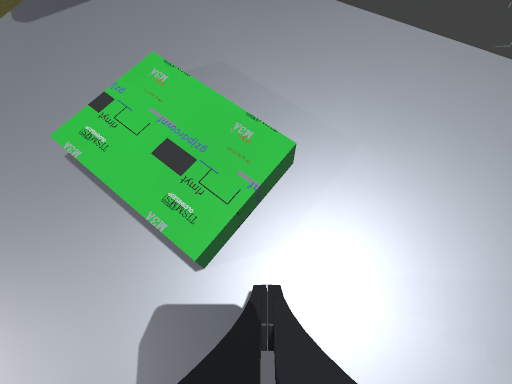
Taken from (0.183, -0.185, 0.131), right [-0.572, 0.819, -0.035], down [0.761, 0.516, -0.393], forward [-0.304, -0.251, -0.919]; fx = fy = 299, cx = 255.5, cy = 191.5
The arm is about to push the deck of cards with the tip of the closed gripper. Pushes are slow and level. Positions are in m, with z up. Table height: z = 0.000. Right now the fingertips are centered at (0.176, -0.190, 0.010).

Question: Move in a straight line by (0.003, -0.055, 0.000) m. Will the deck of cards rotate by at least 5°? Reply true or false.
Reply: true
